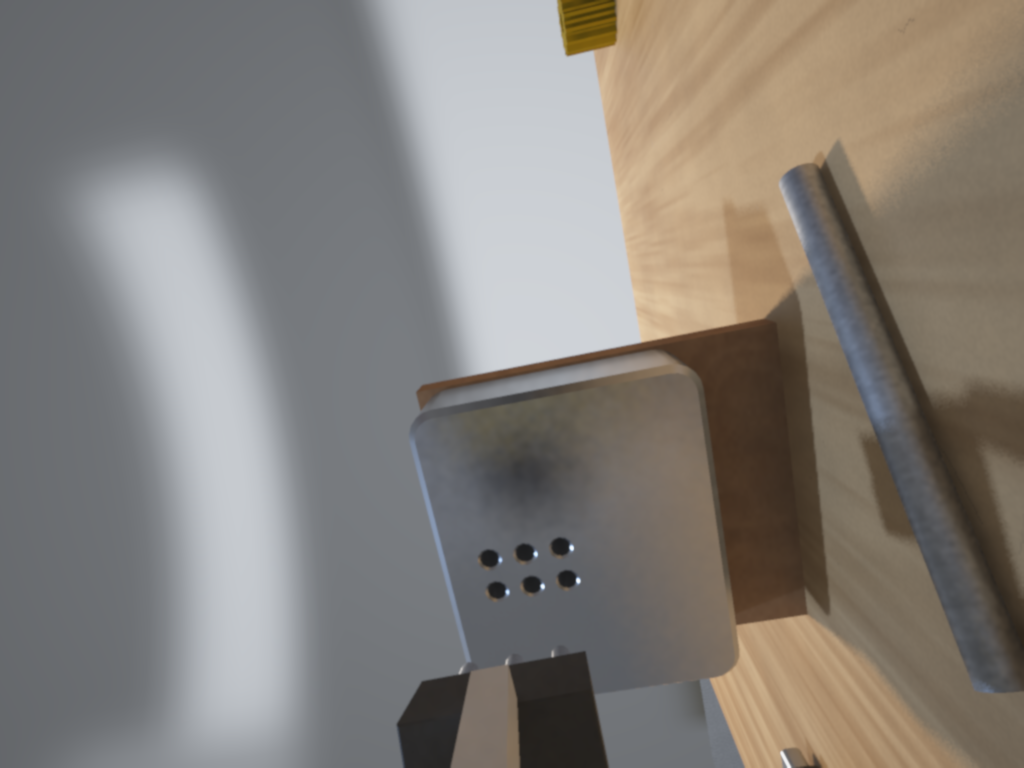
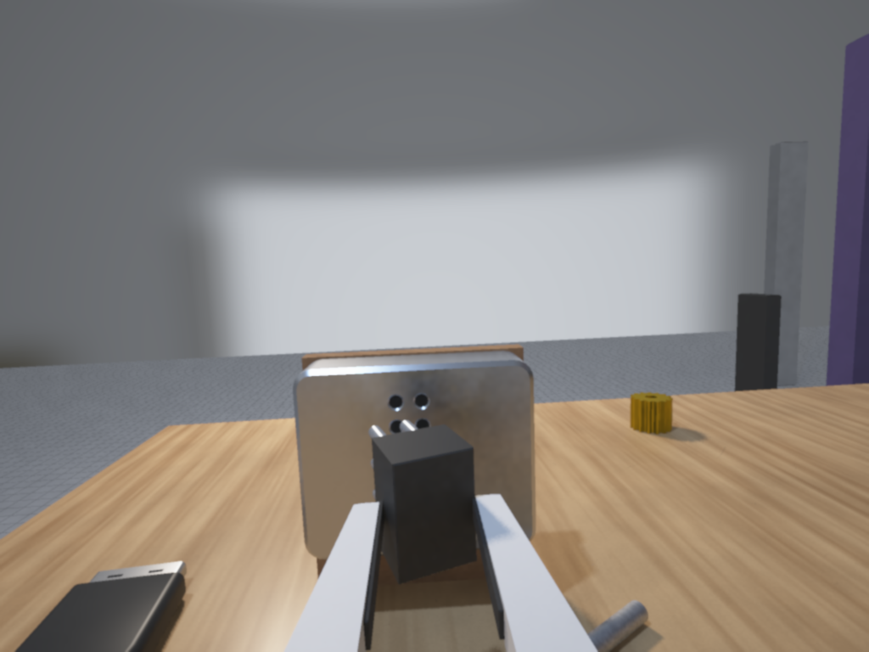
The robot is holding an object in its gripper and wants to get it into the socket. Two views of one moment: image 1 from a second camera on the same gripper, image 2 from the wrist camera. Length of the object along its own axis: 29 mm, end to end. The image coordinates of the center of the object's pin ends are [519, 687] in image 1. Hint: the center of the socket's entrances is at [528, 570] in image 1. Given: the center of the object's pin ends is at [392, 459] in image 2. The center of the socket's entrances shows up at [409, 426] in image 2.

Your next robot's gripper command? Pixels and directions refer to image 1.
Tilt the object's rear end 2 degrees to the right and 20 degrees further from the camera, pivoting on its tip. Shift the object 0.7 mm to the right and 4.3 mm nearer to the camera. Then guide it straight in.

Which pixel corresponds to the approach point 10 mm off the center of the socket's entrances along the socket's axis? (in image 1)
[527, 596]

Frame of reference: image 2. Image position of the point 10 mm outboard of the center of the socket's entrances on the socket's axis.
[409, 437]

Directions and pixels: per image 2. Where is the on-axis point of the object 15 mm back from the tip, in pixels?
[412, 484]

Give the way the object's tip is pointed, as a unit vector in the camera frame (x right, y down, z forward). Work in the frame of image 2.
[-0.38, -0.14, 0.91]

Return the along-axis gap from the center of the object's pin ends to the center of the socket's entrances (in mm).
30.7

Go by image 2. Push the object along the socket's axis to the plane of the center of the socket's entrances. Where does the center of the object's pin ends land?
[396, 422]

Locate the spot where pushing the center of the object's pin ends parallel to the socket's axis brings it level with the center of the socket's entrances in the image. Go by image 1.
[524, 587]

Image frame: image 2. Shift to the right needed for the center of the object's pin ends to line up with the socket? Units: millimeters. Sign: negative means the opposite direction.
4.2

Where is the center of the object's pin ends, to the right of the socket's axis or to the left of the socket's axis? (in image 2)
left
